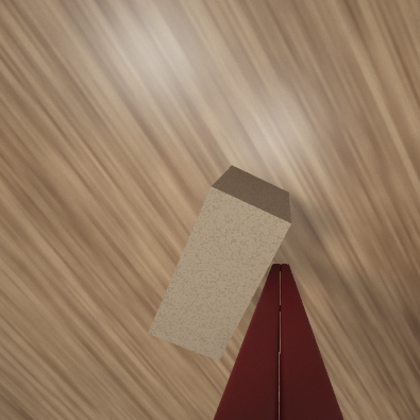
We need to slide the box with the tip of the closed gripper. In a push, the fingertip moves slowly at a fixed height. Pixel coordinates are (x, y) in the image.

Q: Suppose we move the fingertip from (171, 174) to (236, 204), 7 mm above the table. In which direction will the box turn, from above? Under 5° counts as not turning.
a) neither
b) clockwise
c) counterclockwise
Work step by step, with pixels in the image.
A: In the image, it goes mostly right.
The center of mass is at (226, 255). Projected to the push's height, it's at (232, 239).
The push's line passes above the center of mass.
Pushing right, above the center of mass, turns it clockwise.
Answer: b
